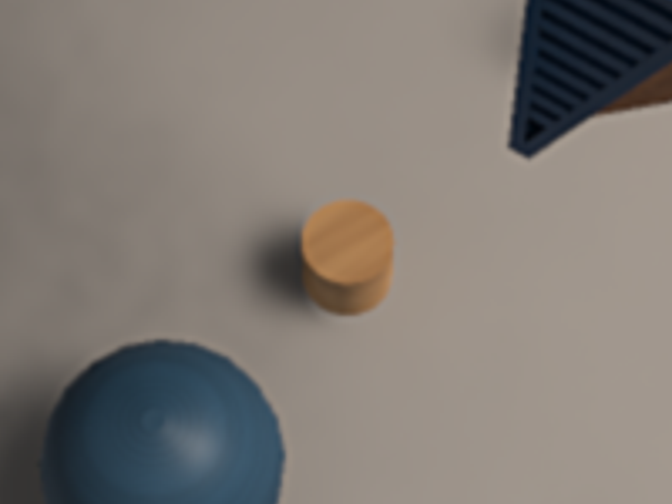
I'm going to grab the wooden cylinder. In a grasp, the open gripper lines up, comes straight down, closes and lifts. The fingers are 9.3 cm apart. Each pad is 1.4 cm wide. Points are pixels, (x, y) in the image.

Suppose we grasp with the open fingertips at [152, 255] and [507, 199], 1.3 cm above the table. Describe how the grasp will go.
It's held firmly, and lifts cleanly.
